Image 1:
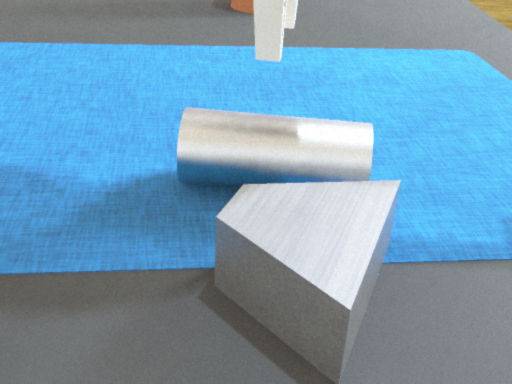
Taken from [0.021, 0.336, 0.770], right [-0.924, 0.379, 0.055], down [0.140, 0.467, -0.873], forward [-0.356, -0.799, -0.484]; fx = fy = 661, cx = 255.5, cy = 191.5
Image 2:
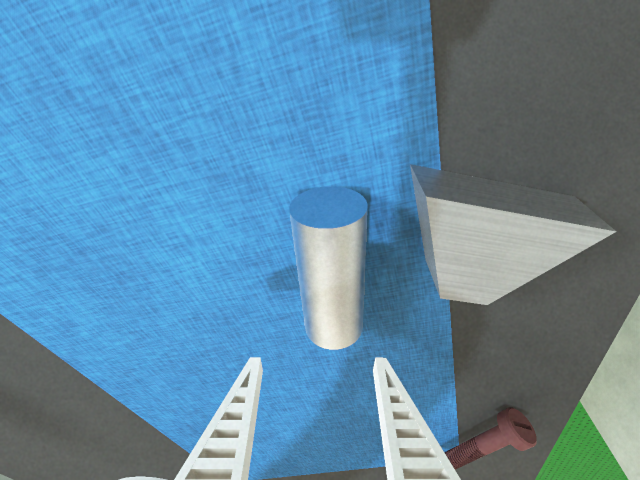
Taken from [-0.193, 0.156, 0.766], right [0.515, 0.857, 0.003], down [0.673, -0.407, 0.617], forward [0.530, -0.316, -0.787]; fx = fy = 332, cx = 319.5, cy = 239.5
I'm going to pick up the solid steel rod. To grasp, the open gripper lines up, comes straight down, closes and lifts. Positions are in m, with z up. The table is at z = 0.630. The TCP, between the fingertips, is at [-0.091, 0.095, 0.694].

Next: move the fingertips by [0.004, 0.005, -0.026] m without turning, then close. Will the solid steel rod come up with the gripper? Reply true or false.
false

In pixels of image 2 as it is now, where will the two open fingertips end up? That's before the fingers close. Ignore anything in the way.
[282, 313] and [379, 313]

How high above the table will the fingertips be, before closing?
0.038 m

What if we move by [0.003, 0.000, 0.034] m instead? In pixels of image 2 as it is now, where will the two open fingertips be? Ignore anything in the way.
[253, 465] and [392, 465]

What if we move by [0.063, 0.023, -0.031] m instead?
[374, 354] and [455, 354]

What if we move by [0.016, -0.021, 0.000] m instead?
[245, 396] and [345, 396]

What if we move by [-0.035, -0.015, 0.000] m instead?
[165, 328] and [291, 328]

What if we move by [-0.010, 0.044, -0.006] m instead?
[347, 297] and [473, 297]

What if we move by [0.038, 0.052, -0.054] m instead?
[398, 276] and [481, 276]
